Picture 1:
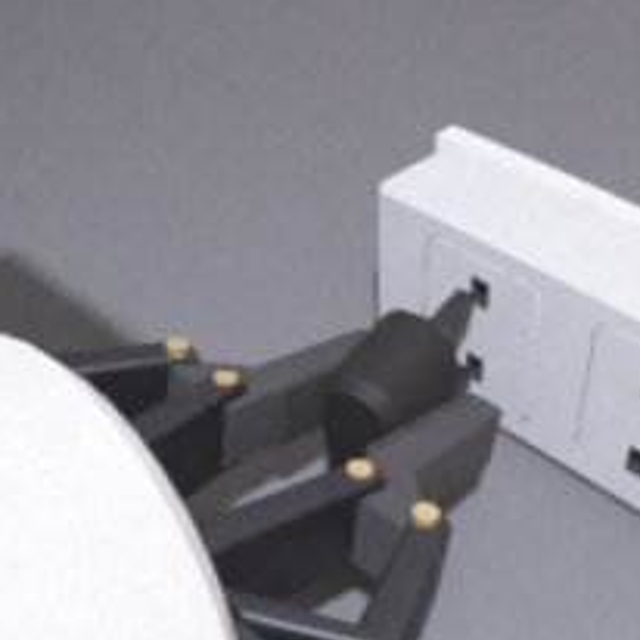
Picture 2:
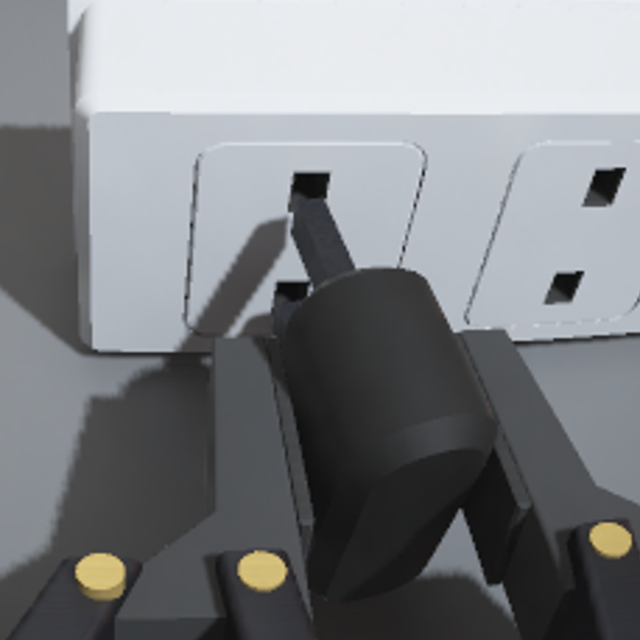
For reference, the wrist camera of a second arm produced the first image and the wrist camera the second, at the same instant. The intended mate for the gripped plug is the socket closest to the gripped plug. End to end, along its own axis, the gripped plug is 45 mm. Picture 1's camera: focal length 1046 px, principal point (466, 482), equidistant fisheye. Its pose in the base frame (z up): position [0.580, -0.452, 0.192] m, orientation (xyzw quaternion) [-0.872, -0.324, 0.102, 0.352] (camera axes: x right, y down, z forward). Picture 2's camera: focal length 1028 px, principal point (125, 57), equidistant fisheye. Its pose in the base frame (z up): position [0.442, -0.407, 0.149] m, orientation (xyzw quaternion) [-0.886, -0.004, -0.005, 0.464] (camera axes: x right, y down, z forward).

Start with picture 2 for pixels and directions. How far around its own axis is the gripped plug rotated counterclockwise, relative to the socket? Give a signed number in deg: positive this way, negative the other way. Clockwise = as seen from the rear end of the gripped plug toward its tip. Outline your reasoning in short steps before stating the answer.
Across its tip, its midline runs from (282, 267) to (308, 263)
Matched to the socket, that would run from (282, 267) to (308, 263)
So it's rolled about 0°
So: 0
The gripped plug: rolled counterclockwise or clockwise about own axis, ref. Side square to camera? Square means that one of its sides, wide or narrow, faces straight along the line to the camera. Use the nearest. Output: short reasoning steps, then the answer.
Across its tip, its midline runs from (282, 267) to (308, 263)
Square to the camera, that would run from (282, 270) to (308, 260)
So it's rolled about 21° clockwise
So: Clockwise
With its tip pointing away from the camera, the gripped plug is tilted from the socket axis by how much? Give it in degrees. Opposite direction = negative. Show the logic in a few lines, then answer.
If it were straight, the gripped plug would be seen about 47° from end-on
It's seen about 53° from end-on
Its rear end leans 53 - 47 = 6° away from the camera, so its tip points towards the camera
So: -6
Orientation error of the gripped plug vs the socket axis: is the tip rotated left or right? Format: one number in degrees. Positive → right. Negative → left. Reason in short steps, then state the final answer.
Tip at (295, 265)
30 mm back along its center line: (362, 435)
If it were straight, that would be at (322, 435)
The difference has a component of 40.0 px right
At about 7.91 px/mm, that's 40.0 / 7.91 = 5.1 mm
Its rear end leans asin(5.1 / 30) = 10° that way, so its tip points left
So: -10
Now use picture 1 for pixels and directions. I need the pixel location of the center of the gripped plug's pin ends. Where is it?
(465, 338)
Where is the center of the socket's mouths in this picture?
(476, 331)
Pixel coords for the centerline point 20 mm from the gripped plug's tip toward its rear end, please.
(419, 390)
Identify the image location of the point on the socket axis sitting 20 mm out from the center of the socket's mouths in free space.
(418, 374)
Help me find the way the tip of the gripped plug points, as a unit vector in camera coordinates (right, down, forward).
[0.49, -0.65, 0.58]
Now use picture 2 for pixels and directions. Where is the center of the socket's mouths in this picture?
(299, 248)
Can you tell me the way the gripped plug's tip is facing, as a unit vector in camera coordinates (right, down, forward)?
[-0.18, -0.60, 0.78]
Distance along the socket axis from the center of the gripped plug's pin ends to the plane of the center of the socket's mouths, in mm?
3.1 mm
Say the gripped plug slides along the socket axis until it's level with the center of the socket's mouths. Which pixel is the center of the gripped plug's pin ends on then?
(293, 250)
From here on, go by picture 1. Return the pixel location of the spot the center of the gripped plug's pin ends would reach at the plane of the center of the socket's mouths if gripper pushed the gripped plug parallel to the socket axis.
(473, 331)
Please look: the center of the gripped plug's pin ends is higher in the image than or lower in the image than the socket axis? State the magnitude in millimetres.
0.4 mm higher
